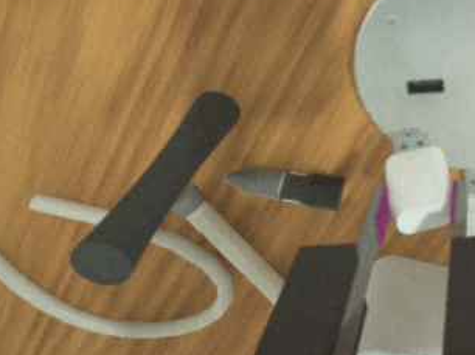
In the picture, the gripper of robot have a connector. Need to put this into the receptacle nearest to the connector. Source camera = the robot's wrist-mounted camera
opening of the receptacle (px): (425, 86)
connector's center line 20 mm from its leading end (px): (418, 178)
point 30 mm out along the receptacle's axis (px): (416, 143)
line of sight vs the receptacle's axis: 34 degrees
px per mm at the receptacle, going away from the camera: 2.4
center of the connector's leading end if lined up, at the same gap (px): (421, 108)
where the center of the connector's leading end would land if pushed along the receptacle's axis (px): (415, 117)

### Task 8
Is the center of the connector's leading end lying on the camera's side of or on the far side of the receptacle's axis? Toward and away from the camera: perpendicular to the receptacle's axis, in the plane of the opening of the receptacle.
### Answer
far side

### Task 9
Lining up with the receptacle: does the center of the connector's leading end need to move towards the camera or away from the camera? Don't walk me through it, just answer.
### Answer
towards

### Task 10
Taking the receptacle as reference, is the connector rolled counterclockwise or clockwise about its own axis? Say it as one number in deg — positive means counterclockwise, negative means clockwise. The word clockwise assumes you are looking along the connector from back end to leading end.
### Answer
1

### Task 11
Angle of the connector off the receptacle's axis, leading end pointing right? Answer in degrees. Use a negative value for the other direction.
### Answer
-12

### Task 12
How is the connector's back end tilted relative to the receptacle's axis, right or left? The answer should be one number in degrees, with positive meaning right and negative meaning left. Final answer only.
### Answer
12

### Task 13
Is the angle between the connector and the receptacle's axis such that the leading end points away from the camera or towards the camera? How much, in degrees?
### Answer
7 degrees away

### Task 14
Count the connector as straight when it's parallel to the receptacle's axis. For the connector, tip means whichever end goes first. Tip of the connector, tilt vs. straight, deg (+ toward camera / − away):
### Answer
-7°

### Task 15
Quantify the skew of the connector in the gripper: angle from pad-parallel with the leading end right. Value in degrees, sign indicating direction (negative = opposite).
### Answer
-13
